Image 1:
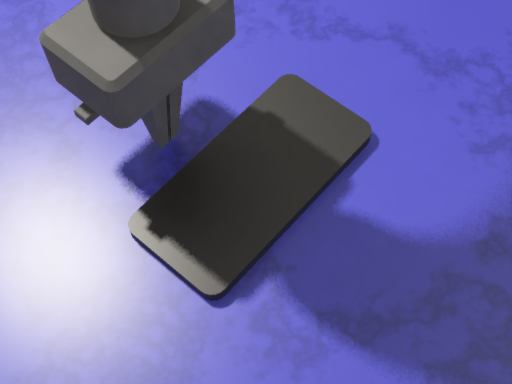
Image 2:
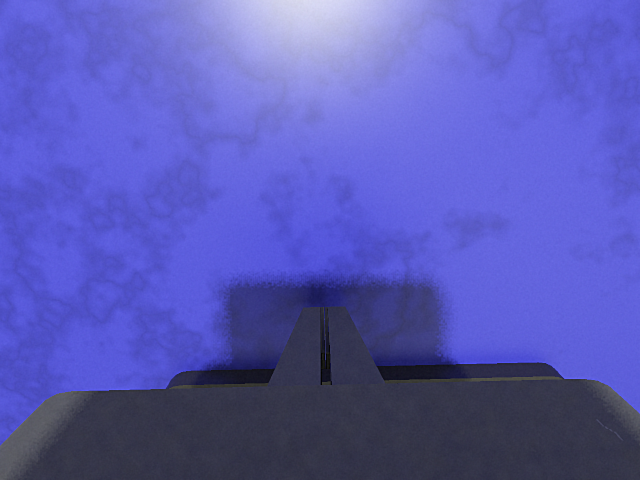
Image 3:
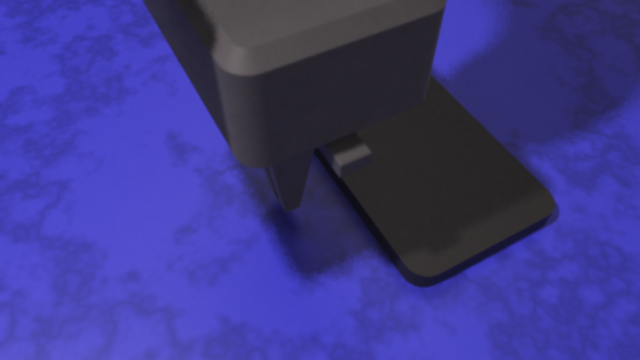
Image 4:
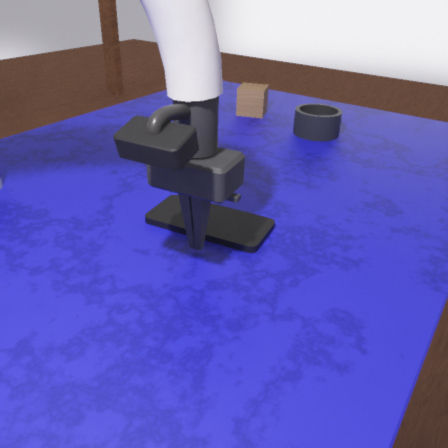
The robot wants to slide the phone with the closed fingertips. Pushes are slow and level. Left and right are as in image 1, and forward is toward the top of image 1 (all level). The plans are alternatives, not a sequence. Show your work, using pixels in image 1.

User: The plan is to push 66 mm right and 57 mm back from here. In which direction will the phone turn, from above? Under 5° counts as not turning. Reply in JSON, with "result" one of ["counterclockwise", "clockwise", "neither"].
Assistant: Center of mass: [254, 178]
Path: [166, 139] to [268, 216]
Looking along the push, its line passes 15 mm right of the center of mass.
Pushing on the right turns it counterclockwise.
Answer: {"result": "counterclockwise"}

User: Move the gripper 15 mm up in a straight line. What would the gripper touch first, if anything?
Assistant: Path of the gripper's tip: [166, 139] to [163, 125]
Height above the table: 5 mm to 20 mm
Nothing is in the way.
Answer: Nothing
